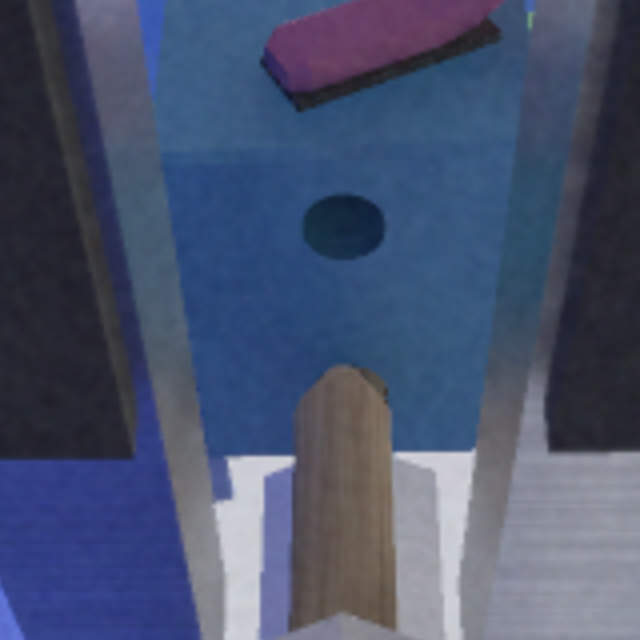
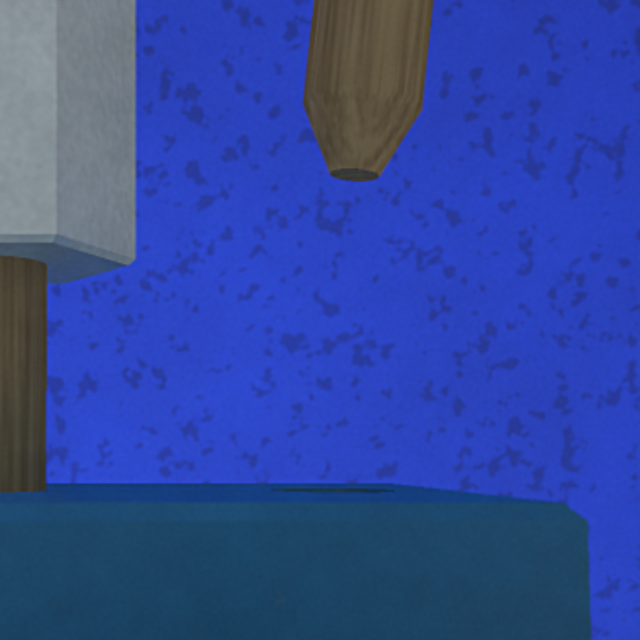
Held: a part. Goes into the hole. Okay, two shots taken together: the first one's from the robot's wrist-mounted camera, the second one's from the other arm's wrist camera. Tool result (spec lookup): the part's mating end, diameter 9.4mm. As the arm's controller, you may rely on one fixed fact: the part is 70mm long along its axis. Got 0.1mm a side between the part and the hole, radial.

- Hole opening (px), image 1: [343, 228]
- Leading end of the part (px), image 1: [342, 380]
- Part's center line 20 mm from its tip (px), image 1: [342, 523]
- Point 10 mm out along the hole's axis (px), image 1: [344, 291]
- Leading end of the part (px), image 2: [354, 175]
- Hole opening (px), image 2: [332, 490]
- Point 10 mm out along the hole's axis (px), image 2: [331, 362]
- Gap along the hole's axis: 25 mm
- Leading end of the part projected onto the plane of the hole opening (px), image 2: [358, 490]
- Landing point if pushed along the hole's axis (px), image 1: [341, 213]

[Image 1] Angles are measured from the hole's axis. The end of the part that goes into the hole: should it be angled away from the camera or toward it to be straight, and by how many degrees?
Toward the camera, 7°

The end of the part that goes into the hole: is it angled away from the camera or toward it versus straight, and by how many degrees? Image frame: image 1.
Away from the camera, 7°

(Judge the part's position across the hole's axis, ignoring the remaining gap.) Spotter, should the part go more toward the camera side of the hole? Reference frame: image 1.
No

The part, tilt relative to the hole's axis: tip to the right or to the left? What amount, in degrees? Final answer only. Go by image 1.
0°

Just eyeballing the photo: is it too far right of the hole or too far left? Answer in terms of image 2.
It's too far right.

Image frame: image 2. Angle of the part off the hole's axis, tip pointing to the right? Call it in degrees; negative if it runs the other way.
-7

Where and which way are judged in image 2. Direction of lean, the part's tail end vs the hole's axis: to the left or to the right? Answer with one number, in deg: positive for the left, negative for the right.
-7
